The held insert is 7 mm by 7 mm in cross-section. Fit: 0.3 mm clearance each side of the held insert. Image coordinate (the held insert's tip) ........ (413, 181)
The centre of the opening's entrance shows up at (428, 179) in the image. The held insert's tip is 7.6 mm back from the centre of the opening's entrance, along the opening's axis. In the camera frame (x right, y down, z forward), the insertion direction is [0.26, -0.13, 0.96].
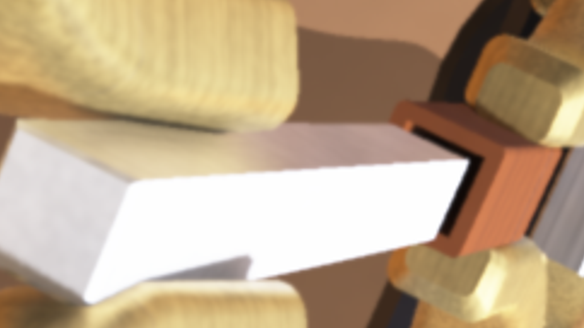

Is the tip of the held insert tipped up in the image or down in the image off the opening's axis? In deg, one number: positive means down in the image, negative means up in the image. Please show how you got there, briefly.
Tip at (413, 181)
50 mm back along its center line: (209, 202)
If it were straight, that would be at (207, 201)
The difference has a component of 0.6 px down in the image
At about 17.19 px/mm, that's 0.6 / 17.19 = 0.0 mm
Its tail end leans asin(0.0 / 50) = 0° that way
Answer: 0

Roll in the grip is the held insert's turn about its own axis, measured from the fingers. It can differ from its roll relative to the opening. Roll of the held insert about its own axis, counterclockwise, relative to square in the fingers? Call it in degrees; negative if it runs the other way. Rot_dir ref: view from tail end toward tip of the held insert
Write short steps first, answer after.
Across its tip, its midline runs from (396, 220) to (431, 142)
Square in the fingers, that would run from (415, 224) to (411, 138)
So it's rolled about 28° clockwise
Answer: -28
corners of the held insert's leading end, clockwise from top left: (393, 124), (468, 160), (433, 238), (359, 201)
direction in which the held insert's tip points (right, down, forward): [0.25, -0.13, 0.96]
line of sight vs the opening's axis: 14°
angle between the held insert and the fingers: 9°
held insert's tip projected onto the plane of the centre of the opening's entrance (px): (435, 179)
